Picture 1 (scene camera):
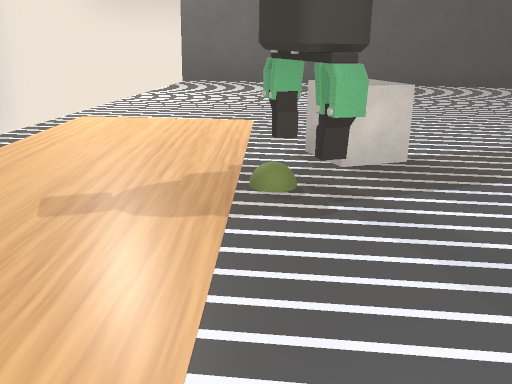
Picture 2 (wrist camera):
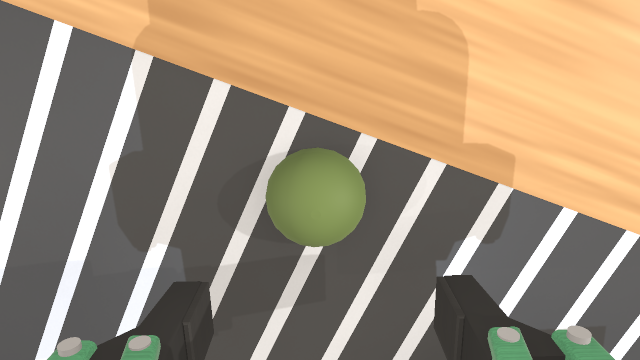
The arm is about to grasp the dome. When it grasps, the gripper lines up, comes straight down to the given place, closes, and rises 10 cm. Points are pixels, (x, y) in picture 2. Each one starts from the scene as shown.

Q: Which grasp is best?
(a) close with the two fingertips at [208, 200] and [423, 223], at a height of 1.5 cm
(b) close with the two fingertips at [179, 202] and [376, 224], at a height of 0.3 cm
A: (b)
